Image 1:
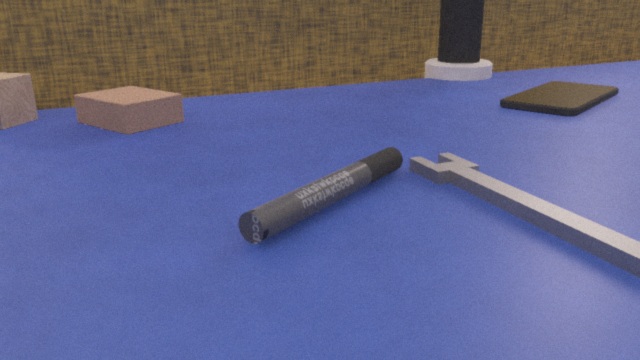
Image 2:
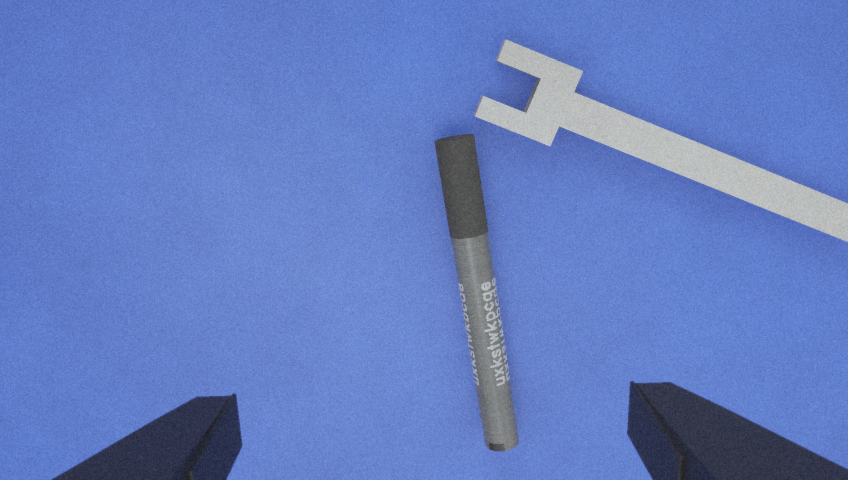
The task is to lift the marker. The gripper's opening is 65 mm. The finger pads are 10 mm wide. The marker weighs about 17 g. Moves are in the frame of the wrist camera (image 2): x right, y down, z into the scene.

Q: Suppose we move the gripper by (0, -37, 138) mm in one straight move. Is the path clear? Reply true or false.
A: true

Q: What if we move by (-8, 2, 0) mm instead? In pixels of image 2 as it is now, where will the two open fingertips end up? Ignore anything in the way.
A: (190, 433) and (578, 421)

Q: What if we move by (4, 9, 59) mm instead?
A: (320, 389) and (572, 381)

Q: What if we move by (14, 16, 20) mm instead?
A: (340, 471) and (668, 461)

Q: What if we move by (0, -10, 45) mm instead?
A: (294, 326) and (567, 317)
